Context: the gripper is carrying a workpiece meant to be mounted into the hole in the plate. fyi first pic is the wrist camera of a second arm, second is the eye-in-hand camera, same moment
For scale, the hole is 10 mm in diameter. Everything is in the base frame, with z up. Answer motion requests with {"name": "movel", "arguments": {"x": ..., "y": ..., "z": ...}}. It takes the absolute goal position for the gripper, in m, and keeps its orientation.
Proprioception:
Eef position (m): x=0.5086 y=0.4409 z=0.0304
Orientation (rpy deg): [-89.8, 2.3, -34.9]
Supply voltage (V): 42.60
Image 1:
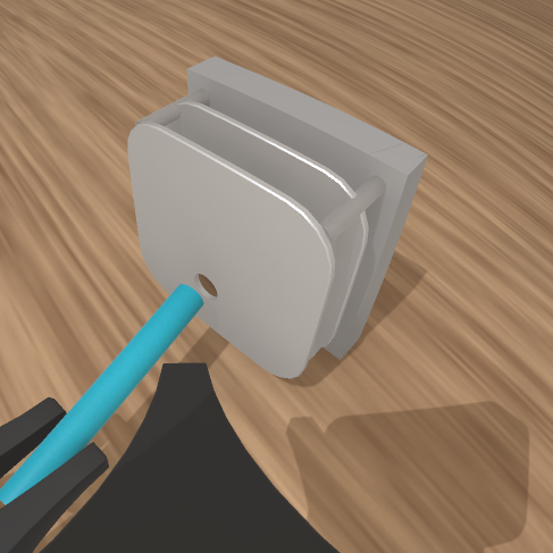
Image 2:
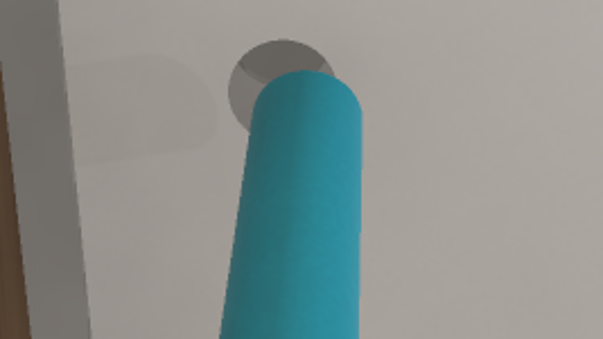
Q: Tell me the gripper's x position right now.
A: 0.5086
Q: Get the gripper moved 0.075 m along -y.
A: {"name": "movel", "arguments": {"x": 0.5086, "y": 0.3659, "z": 0.0304}}
